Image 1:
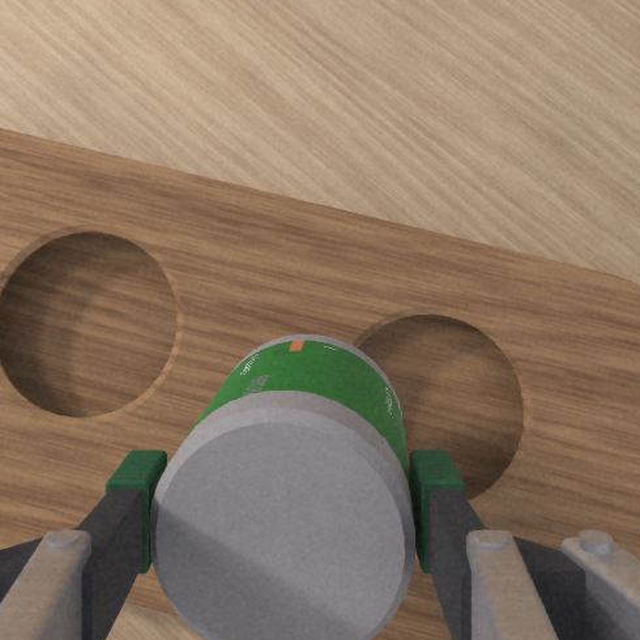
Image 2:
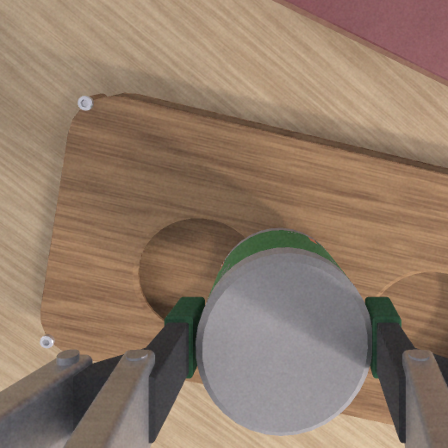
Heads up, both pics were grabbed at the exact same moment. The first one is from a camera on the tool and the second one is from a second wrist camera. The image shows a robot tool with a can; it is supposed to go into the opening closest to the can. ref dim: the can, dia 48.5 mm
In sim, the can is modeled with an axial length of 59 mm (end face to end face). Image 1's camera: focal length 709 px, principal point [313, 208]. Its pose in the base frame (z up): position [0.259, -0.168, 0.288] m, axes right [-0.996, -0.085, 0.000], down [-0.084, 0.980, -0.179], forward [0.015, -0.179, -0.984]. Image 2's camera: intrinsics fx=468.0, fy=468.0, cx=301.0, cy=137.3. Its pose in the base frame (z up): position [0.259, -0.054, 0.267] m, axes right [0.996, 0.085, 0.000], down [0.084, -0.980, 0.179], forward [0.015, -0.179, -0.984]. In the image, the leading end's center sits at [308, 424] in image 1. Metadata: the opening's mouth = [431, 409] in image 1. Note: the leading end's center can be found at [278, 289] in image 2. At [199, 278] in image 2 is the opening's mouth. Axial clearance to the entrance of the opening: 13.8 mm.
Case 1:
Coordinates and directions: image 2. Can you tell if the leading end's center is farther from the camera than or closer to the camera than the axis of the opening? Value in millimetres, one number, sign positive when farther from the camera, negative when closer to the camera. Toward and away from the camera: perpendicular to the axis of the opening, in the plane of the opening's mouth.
-11.5
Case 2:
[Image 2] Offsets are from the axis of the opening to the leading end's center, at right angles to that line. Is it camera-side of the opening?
Yes.
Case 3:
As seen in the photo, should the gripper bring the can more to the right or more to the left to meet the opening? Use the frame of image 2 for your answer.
It should bring it more to the left.
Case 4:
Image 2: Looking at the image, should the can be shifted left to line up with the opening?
Yes
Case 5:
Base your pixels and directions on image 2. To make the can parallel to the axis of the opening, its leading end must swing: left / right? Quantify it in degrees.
1° right
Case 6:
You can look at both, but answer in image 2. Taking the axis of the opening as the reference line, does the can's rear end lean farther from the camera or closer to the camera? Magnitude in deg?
15° closer
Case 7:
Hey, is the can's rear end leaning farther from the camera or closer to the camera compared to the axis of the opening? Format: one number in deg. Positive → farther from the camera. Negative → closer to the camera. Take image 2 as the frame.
-15
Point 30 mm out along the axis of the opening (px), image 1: [451, 421]
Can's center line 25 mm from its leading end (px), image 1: [298, 465]
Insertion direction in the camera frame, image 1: [0.00, 0.18, 0.98]
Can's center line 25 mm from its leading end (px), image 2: [281, 308]
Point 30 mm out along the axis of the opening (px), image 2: [181, 318]
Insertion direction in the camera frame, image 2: [0.00, -0.18, 0.98]
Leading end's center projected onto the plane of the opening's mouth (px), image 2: [279, 273]
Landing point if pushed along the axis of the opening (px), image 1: [309, 418]
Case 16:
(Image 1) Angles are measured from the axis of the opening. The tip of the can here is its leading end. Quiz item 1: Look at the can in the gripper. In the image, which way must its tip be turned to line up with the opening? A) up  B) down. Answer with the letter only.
B
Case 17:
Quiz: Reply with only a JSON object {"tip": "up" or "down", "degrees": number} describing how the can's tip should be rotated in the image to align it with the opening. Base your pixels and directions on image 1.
{"tip": "down", "degrees": 14}
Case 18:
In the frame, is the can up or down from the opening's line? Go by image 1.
It's down from the line in the frame.
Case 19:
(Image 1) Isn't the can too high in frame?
No
